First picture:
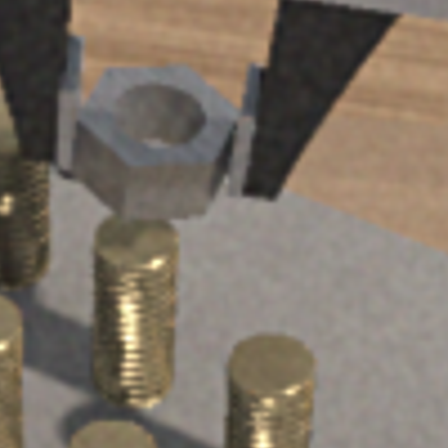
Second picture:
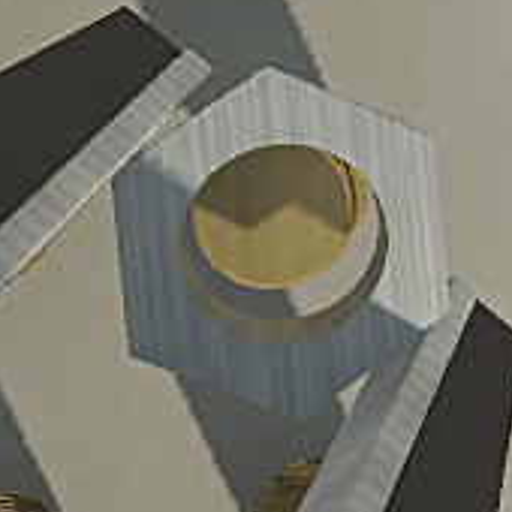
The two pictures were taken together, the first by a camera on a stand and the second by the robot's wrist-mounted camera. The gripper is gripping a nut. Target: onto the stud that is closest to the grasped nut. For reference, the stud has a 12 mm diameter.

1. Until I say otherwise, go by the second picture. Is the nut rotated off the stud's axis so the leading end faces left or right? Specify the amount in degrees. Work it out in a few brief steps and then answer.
Leading end at (283, 227)
10 mm back along its center line: (285, 243)
If it were straight, that would be at (270, 237)
The difference has a component of 14.6 px right
At about 16.79 px/mm, that's 14.6 / 16.79 = 0.9 mm
Its back end leans asin(0.9 / 10) = 5° that way, so its leading end points left
So: 5° left
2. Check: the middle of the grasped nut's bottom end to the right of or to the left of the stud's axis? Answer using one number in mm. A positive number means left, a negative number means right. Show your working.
Leading end at (283, 227), stud at (272, 210)
Gap along the axis ≈ 11.8 mm
Pushed straight on, it lands at (297, 217)
Its miss has a component of 24.4 px right
Scale that way ≈ 14.03 px/mm
Offset = 24.4 / 14.03 = 1.7 mm
So: -1.7
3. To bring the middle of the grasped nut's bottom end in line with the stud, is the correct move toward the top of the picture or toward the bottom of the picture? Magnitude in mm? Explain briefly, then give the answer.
Leading end at (283, 227), stud at (272, 210)
Gap along the axis ≈ 11.8 mm
Pushed straight on, it lands at (297, 217)
Its miss has a component of 6.7 px toward the bottom of the picture
Scale that way ≈ 13.51 px/mm
Offset = 6.7 / 13.51 = 0.5 mm
So: 0.5 mm up
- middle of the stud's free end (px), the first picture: (136, 237)
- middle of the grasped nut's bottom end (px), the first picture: (150, 171)
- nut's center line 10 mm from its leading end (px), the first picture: (159, 115)
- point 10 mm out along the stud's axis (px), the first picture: (137, 184)
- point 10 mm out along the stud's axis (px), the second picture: (259, 218)
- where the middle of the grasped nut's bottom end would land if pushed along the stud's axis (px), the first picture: (148, 234)
